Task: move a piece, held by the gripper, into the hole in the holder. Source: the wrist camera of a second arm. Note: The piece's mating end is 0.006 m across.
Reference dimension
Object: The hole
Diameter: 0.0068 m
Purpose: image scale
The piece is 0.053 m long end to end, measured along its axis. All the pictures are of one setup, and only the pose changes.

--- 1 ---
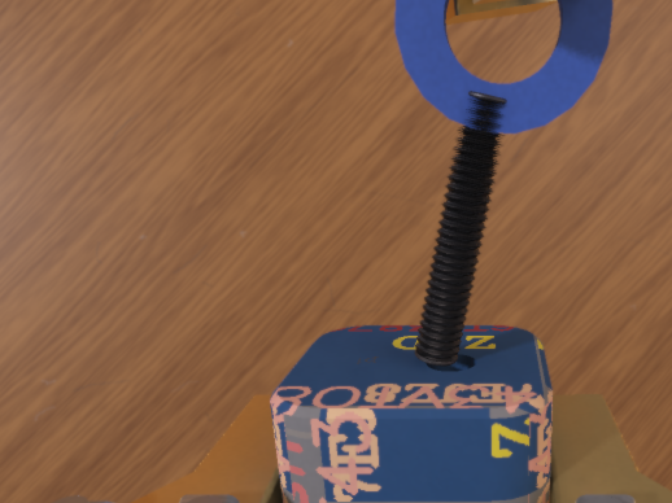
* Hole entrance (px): [451, 362]

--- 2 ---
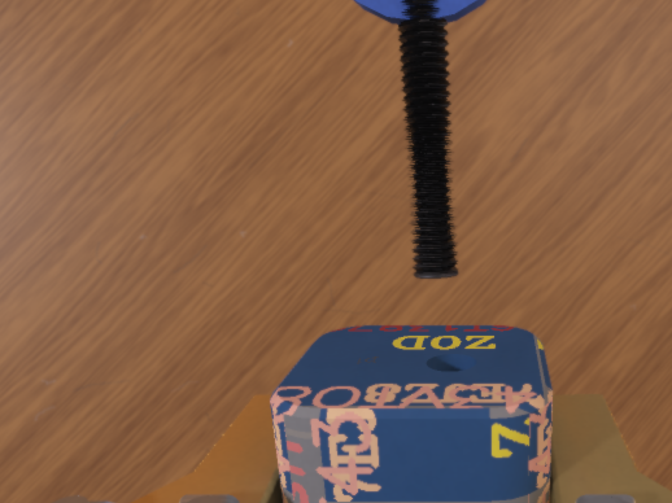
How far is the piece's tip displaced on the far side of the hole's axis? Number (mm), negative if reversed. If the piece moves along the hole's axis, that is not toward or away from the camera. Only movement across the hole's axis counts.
-0.1
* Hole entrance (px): [451, 362]

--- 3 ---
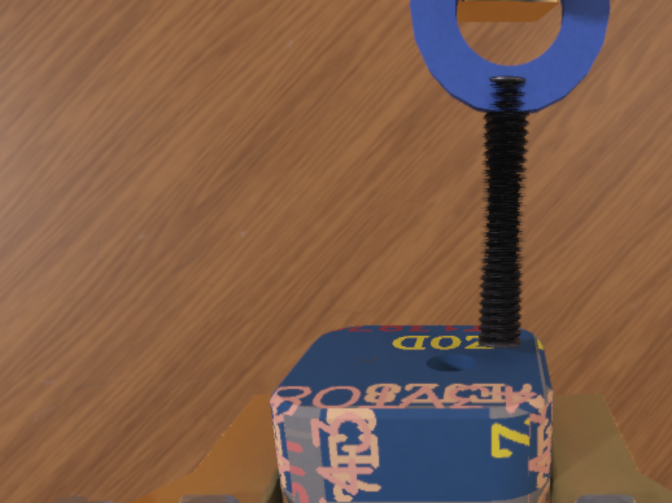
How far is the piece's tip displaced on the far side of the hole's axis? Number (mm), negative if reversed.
1.0
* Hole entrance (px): [451, 362]

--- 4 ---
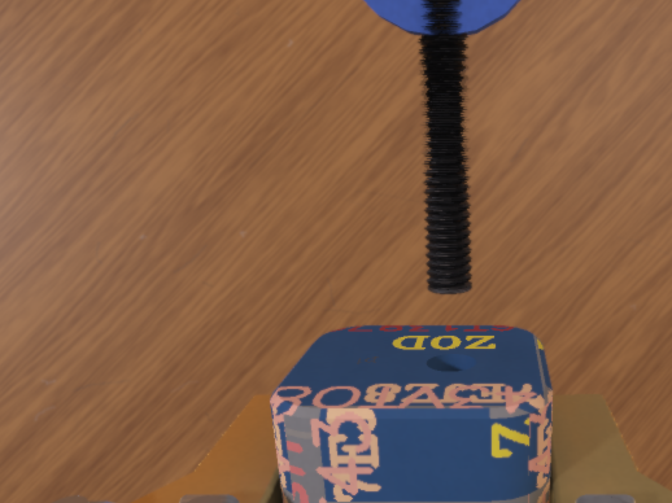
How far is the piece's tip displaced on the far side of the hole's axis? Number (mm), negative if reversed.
0.0
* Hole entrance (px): [451, 362]
